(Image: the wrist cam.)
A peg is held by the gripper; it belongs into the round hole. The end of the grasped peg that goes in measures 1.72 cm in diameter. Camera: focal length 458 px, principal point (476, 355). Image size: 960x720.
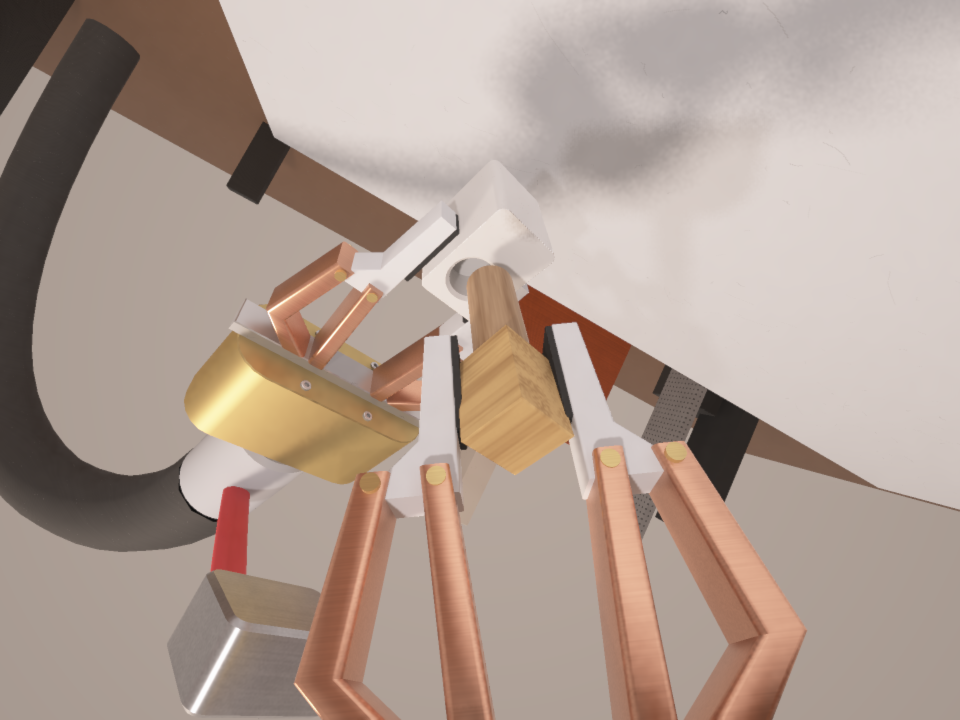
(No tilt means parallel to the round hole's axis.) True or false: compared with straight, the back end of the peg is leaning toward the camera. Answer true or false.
true
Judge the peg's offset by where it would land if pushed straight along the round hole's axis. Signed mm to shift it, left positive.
6 mm
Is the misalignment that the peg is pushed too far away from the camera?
No
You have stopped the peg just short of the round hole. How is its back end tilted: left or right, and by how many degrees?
Right, 2°
